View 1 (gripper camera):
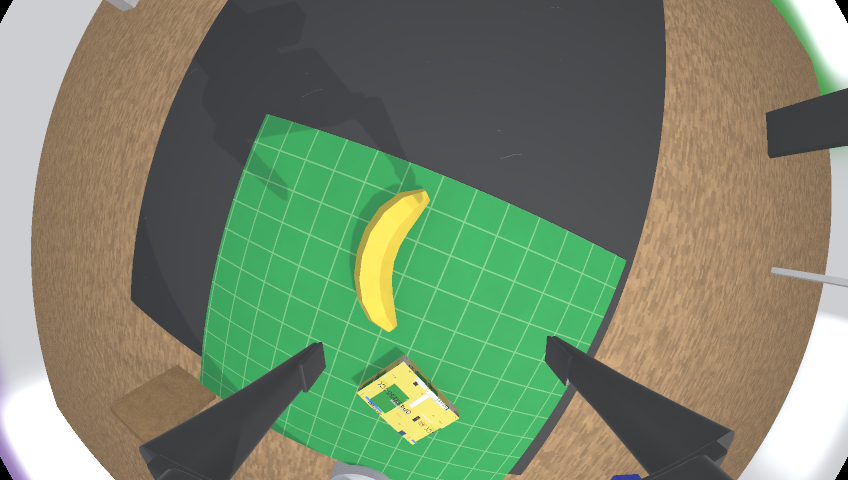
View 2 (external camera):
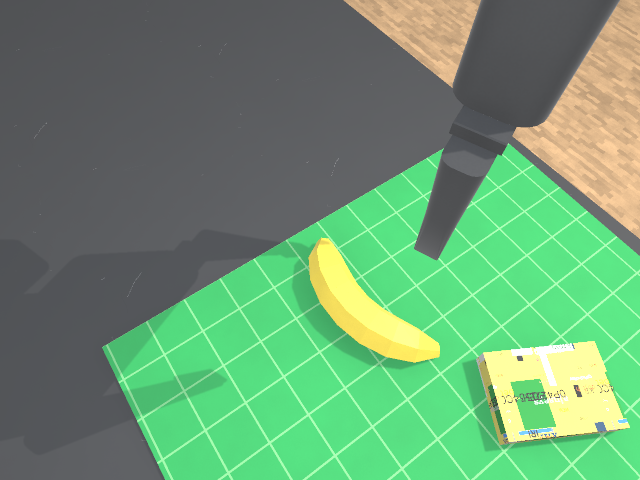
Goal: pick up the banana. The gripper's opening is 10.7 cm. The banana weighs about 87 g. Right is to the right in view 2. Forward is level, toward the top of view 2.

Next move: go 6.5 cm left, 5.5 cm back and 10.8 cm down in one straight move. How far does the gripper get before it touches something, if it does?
All the way
